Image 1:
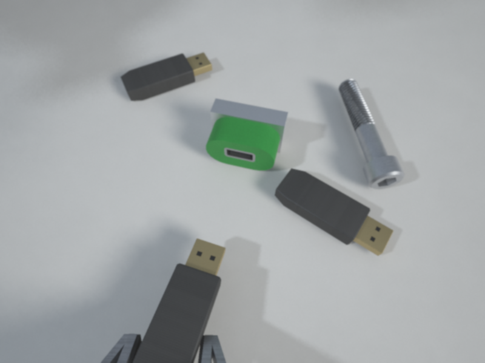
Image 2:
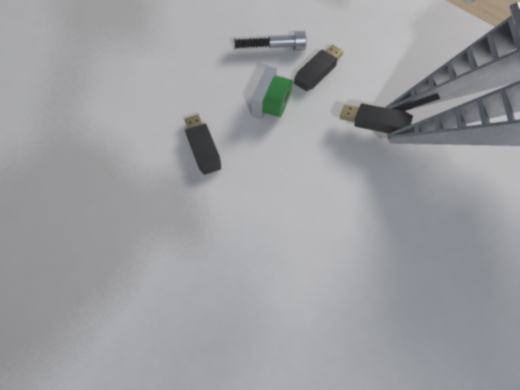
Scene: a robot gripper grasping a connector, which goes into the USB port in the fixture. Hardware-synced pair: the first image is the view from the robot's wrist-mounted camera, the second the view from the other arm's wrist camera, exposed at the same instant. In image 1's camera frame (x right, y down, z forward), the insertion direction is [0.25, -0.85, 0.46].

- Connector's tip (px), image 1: [211, 244]
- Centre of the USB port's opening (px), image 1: [239, 154]
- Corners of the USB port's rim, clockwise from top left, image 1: [226, 149], [252, 154], [252, 160], [227, 155]
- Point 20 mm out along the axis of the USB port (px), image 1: [227, 192]
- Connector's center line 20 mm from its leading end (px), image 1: [191, 294]
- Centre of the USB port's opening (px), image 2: [286, 97]
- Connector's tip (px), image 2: [341, 111]
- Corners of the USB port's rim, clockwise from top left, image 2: [289, 89], [288, 93], [283, 105], [283, 101]
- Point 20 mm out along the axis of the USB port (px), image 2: [311, 103]
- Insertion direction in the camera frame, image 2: [-0.94, -0.29, 0.18]
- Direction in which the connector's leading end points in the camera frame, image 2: [-0.91, -0.25, 0.32]
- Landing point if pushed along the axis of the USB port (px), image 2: [286, 97]
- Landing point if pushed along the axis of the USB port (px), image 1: [239, 154]
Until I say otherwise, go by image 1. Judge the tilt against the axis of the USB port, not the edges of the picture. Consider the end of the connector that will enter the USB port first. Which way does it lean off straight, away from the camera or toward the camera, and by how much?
Away from the camera, 7.7°
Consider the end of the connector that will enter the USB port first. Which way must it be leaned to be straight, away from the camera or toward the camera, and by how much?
Toward the camera, 7.7°
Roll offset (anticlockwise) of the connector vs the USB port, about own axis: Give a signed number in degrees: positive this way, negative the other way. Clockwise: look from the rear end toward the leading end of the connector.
-4.1
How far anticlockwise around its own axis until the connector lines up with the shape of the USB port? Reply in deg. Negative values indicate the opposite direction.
4.1
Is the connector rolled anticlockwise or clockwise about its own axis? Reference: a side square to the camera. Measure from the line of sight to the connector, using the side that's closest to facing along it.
Anticlockwise
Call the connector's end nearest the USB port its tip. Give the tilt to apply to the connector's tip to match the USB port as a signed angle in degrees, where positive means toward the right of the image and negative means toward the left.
-3.9°
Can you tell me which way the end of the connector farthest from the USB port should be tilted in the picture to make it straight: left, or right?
Right
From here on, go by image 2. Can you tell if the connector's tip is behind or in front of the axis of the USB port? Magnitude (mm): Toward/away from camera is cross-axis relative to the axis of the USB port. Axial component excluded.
0.1 mm behind
